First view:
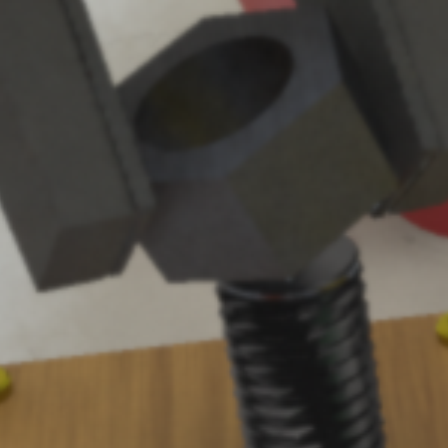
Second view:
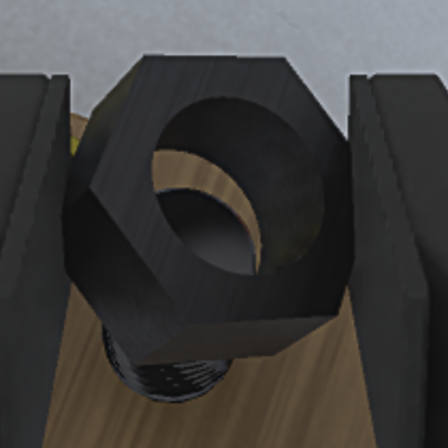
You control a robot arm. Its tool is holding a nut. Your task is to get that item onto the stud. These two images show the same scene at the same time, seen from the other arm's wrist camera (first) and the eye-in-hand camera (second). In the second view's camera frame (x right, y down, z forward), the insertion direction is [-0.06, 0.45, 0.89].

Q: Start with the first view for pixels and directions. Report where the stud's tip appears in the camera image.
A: (285, 255)

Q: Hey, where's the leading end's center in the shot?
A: (278, 195)

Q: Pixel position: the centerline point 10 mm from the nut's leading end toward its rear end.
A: (214, 94)

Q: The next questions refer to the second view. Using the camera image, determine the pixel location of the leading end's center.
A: (180, 233)

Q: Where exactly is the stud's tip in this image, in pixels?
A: (180, 256)

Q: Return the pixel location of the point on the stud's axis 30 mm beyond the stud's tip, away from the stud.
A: (201, 91)

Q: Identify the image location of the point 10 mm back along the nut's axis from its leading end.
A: (238, 184)

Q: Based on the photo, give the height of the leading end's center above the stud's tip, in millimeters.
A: 5

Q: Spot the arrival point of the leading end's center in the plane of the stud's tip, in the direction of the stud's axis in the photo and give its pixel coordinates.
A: (177, 256)

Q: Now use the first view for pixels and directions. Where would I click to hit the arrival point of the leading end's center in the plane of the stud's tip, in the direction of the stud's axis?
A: (287, 254)

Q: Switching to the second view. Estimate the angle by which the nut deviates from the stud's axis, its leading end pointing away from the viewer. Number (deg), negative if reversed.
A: -3

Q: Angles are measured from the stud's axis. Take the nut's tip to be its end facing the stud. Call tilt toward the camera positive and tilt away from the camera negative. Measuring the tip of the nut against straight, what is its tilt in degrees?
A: +3°

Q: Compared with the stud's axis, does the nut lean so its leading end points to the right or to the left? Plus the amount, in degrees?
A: 21 deg left

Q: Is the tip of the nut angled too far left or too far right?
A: Too far left
